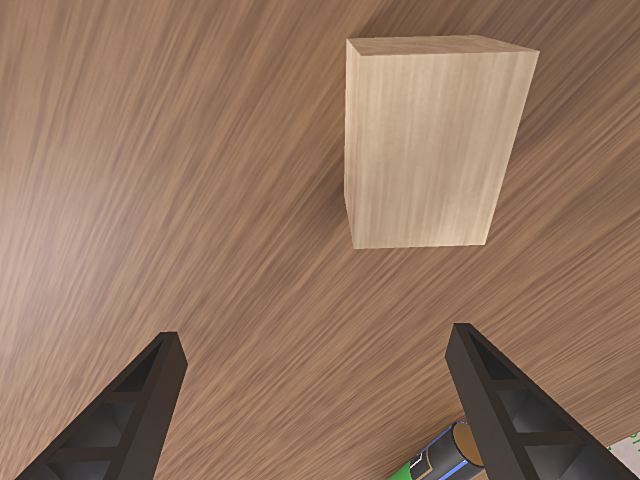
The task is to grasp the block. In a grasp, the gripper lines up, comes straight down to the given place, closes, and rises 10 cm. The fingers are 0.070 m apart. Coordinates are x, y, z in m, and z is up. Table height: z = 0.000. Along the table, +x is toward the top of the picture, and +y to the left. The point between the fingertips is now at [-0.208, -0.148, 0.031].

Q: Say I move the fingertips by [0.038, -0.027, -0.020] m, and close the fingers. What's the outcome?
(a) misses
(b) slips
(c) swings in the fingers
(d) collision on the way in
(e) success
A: e

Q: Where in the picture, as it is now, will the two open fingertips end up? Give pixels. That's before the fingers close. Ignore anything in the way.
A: [283, 180] and [560, 174]

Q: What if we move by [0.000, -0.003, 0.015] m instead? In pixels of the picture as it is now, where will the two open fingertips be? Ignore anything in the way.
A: [179, 401] and [484, 391]

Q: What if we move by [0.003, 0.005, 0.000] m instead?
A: [161, 342] and [431, 334]

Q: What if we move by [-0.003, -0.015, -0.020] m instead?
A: [251, 302] and [474, 296]

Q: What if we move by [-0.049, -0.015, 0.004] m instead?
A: [256, 455] and [467, 448]

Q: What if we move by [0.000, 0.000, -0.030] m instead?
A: [208, 275] and [420, 270]

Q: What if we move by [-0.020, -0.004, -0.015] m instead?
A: [222, 352] and [435, 346]
